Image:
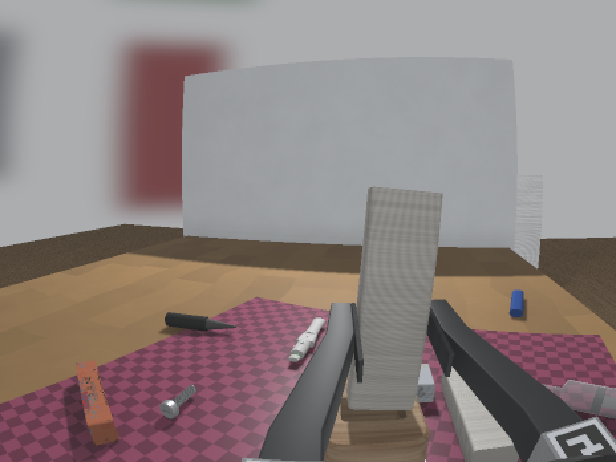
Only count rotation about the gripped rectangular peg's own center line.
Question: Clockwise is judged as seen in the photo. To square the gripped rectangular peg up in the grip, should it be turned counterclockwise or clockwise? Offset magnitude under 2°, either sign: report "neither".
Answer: neither
